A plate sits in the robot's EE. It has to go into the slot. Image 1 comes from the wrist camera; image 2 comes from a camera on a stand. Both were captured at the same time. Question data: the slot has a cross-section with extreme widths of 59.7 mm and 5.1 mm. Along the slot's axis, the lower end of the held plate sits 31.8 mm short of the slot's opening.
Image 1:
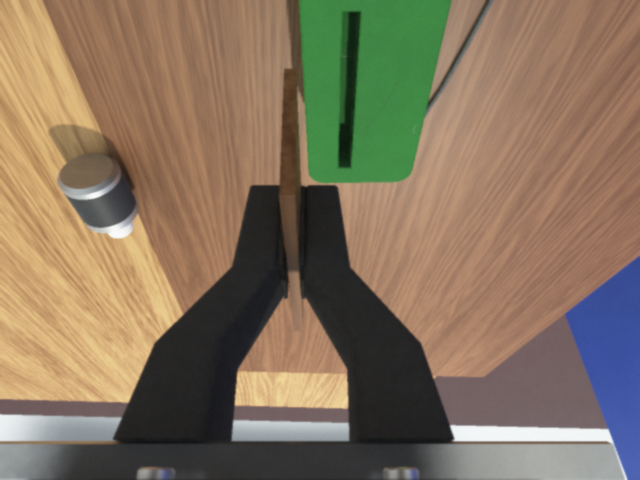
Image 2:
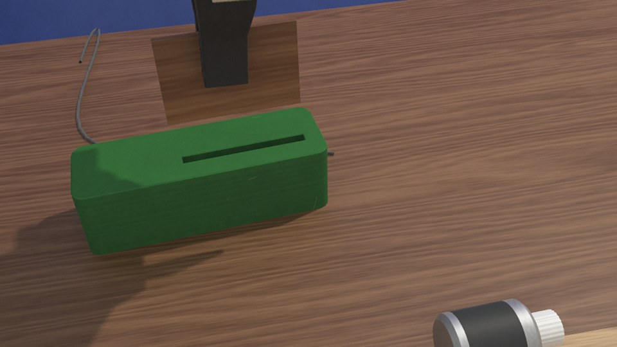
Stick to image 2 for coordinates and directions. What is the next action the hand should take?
Move the plate 0.24 cm right and 1.67 cm to the far side. Then slide it straight in.
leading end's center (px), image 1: (295, 161)
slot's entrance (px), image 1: (347, 103)
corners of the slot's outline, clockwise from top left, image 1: (342, 12), (360, 11), (351, 167), (338, 168)
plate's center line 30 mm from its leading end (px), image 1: (294, 249)
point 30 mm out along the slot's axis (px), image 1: (351, 167)
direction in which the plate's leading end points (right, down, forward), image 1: [-0.02, -0.81, 0.58]
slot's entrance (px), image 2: (244, 148)
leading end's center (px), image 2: (234, 112)
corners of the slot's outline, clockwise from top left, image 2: (181, 156), (302, 133), (305, 139), (183, 163)
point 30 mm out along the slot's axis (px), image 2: (238, 94)
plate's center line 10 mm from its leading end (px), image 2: (232, 92)
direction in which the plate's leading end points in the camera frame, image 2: [0.04, 0.79, 0.61]
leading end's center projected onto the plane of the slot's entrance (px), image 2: (241, 170)
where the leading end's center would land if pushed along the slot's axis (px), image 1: (298, 92)
